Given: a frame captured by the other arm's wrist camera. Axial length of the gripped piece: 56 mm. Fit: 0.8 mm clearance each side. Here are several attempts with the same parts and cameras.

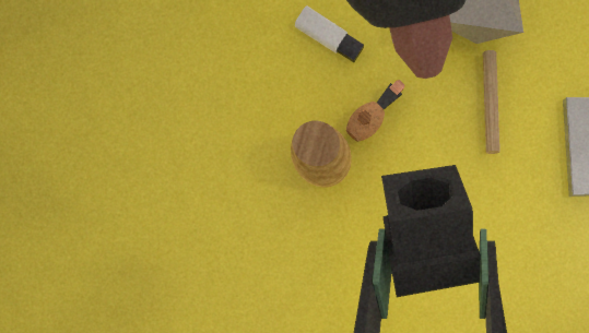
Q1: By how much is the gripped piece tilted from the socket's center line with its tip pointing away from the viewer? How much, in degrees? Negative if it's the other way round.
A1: 3.3
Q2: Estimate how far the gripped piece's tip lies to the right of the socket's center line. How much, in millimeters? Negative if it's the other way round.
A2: 3.1
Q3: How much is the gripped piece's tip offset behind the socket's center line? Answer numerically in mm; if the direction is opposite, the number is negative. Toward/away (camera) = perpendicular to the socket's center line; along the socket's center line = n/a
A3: -0.5

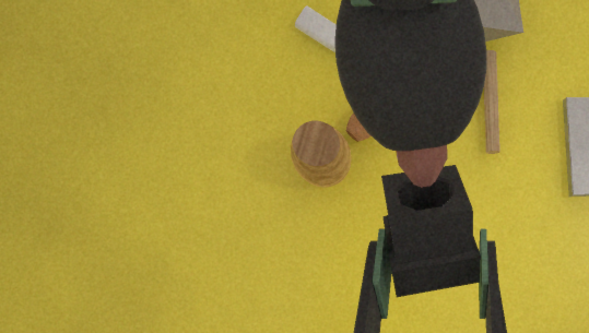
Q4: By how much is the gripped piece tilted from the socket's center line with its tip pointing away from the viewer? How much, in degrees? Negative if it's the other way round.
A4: 0.0
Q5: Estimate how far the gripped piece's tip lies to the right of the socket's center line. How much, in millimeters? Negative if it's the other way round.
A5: 0.1
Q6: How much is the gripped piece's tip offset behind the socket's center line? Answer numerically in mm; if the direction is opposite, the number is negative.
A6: -0.8

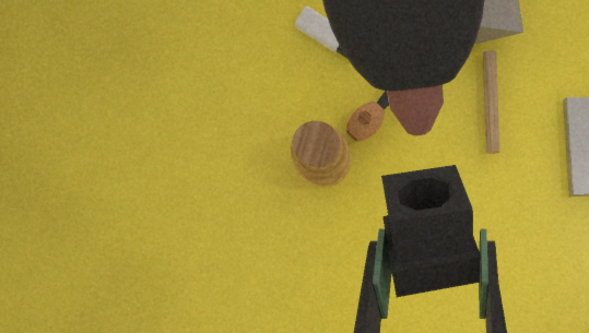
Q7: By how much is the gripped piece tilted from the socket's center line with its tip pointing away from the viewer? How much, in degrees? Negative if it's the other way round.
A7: 0.0
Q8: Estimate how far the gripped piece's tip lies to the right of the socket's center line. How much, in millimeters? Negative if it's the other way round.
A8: 0.0
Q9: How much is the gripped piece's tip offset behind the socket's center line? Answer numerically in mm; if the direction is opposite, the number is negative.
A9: 0.0

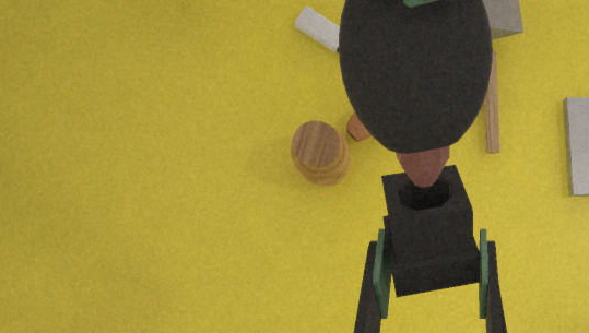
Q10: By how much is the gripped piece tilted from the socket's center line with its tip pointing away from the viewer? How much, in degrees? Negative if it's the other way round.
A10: 2.4
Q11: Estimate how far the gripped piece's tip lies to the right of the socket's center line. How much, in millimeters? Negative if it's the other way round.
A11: 0.1
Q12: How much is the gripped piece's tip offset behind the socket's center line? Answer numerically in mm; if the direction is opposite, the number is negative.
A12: -2.1
